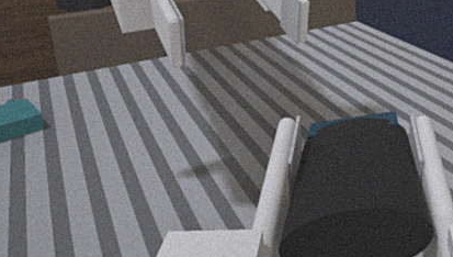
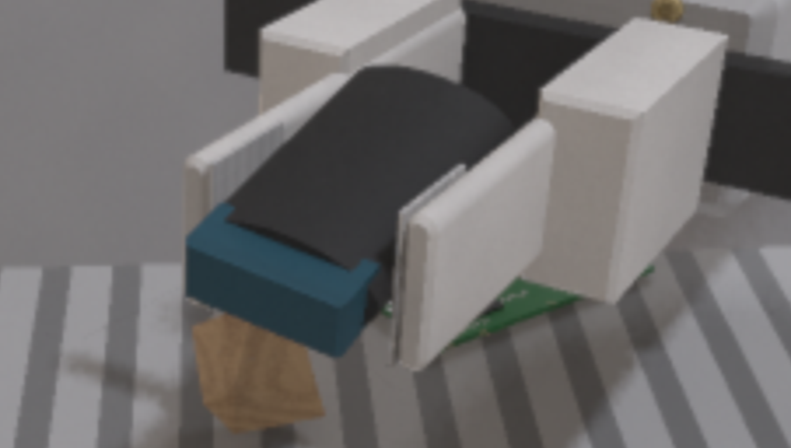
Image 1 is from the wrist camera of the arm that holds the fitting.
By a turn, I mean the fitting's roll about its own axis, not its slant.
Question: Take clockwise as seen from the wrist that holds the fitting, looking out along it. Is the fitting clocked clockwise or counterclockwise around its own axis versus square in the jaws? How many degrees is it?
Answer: Counterclockwise, 8°
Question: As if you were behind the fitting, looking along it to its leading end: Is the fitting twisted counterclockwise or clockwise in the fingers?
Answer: Counterclockwise
